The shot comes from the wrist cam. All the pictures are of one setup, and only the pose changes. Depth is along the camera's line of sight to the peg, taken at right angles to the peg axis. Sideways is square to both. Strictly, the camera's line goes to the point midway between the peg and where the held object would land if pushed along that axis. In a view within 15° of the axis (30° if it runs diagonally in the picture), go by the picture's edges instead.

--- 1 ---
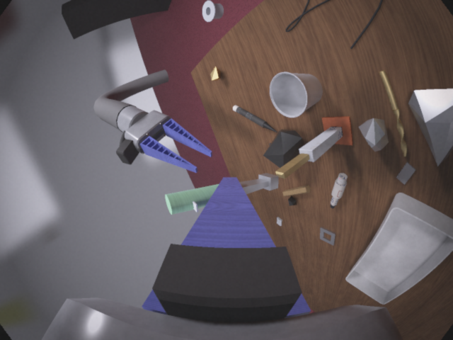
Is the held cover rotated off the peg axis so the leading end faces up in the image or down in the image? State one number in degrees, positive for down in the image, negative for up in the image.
15
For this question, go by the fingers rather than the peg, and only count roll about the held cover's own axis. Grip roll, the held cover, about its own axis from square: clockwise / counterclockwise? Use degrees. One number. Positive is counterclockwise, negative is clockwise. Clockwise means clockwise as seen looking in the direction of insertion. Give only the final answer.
8
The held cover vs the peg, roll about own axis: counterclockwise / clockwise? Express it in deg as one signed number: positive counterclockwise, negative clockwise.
0
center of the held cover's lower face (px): (272, 180)
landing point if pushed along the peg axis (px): (279, 175)

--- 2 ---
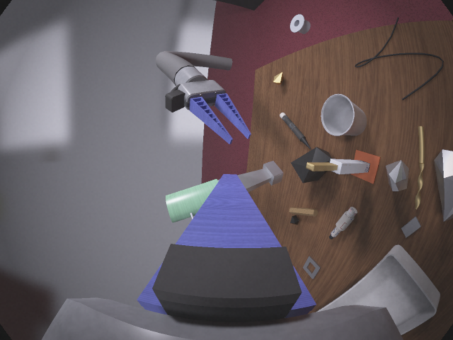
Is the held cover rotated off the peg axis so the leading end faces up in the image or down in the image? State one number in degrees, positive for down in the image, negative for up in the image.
-16
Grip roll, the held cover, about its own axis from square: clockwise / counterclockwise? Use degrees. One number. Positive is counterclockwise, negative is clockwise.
-25
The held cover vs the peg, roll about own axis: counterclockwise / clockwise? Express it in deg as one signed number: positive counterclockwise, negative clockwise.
-26
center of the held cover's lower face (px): (277, 171)
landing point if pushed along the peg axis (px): (311, 170)

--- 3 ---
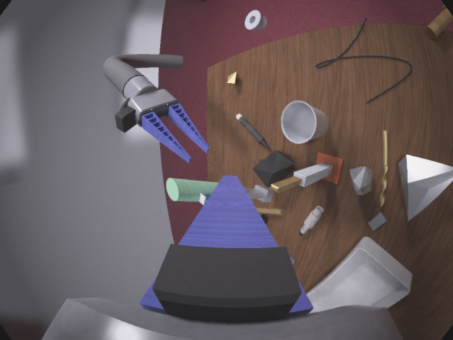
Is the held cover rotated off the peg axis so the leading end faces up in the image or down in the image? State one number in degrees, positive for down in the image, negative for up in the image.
13
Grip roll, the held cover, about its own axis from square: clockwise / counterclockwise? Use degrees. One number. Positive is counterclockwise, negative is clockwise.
-1
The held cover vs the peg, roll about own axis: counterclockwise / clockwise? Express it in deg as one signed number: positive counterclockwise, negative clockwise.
1
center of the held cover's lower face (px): (266, 193)
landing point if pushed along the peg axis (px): (275, 190)

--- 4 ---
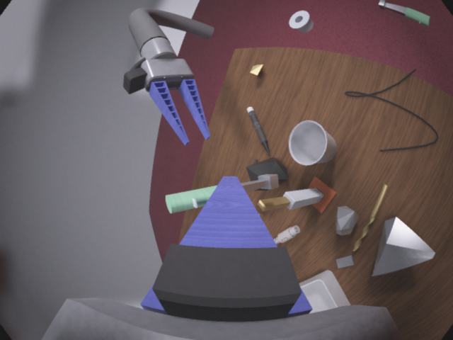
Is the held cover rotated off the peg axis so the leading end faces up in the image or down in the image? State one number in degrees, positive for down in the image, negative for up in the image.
-9
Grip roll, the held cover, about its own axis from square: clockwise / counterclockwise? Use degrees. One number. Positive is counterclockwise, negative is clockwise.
18
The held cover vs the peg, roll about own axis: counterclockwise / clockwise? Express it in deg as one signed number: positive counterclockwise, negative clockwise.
34
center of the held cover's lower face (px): (272, 180)
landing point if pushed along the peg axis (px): (274, 180)

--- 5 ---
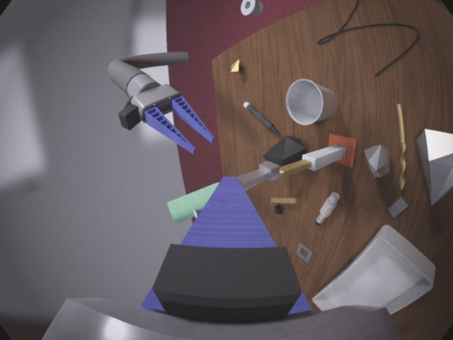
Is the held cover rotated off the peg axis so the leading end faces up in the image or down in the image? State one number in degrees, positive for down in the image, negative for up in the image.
-5
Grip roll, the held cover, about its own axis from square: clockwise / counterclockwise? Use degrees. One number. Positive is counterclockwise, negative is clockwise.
0
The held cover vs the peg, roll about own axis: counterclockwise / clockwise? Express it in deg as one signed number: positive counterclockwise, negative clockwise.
0
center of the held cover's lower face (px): (273, 168)
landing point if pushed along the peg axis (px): (279, 167)

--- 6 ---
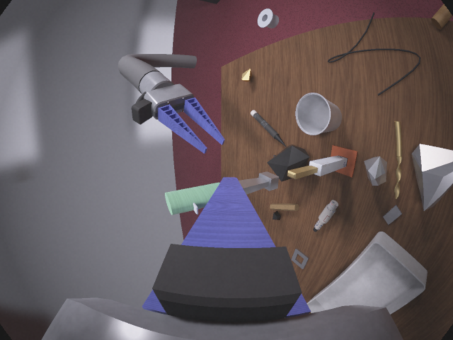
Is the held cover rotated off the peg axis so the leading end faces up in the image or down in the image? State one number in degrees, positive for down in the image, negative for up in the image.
0
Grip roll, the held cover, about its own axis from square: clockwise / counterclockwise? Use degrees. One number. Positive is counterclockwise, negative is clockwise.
0
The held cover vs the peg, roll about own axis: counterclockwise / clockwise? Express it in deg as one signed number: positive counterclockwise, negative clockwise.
0
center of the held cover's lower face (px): (272, 179)
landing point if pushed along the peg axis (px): (290, 175)
